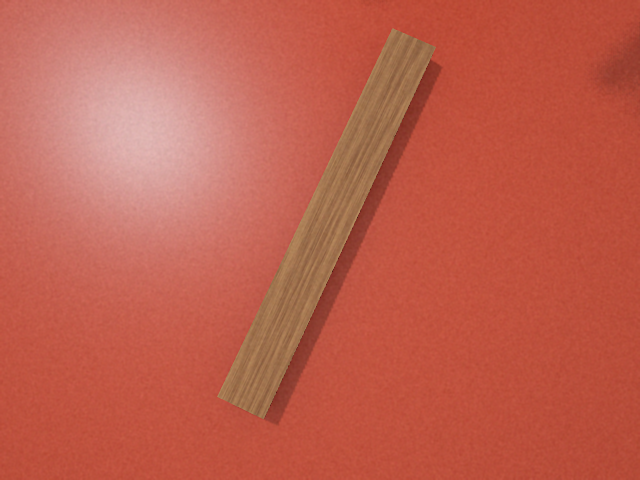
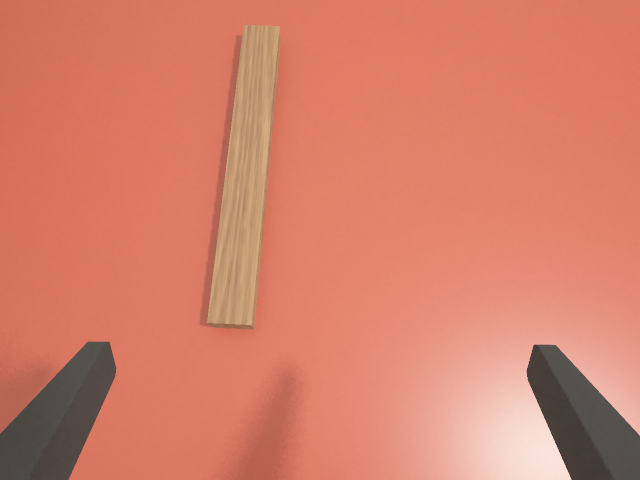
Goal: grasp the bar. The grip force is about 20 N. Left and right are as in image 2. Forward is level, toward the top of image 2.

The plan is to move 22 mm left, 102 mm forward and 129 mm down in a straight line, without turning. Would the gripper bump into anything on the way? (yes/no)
no
